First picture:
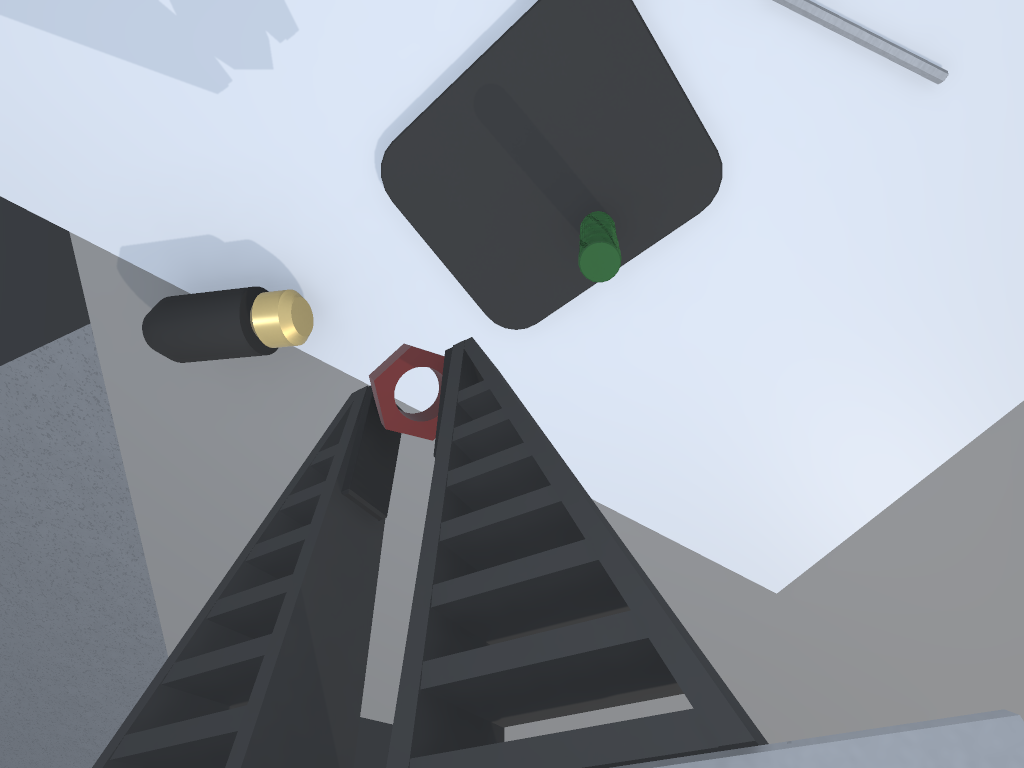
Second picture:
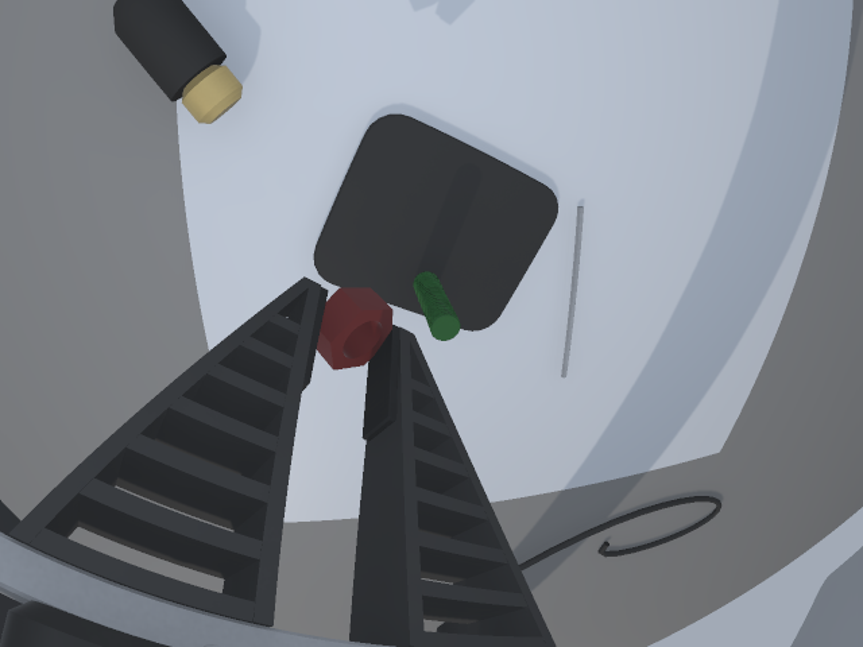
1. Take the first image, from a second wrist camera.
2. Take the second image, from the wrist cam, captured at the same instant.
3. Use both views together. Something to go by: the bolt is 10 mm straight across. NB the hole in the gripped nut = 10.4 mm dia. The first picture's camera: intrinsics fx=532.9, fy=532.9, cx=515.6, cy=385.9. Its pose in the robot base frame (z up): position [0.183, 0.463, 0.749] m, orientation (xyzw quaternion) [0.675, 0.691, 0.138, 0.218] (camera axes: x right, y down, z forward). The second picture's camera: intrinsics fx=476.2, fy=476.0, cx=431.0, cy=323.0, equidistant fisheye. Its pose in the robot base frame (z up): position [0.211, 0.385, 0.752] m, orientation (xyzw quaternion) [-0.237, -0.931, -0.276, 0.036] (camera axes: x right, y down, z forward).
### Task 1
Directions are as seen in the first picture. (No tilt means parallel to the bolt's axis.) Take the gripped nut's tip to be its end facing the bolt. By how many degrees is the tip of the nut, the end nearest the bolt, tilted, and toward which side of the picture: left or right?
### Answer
20.6° to the left

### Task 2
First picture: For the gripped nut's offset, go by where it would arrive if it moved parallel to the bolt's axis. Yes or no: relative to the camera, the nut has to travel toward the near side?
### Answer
Yes

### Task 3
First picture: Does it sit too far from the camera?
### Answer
Yes.

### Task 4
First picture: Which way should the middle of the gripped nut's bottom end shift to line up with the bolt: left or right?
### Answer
right

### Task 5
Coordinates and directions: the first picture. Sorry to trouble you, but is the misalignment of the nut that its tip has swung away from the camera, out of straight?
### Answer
Yes

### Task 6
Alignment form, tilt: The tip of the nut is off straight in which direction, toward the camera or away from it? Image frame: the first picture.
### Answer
The tip is off straight by 28.7° away from the camera.
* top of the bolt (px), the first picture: (599,262)
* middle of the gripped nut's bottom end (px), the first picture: (413,388)
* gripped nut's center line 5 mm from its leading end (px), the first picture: (418,391)
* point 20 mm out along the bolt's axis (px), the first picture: (602,291)
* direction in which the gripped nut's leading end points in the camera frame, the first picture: [-0.37, -0.14, 0.92]
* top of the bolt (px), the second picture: (446,328)
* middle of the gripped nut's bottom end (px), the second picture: (341,316)
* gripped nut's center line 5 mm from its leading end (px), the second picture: (353,330)
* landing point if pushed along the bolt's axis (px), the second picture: (337,262)
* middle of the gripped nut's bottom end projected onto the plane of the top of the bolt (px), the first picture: (448,327)
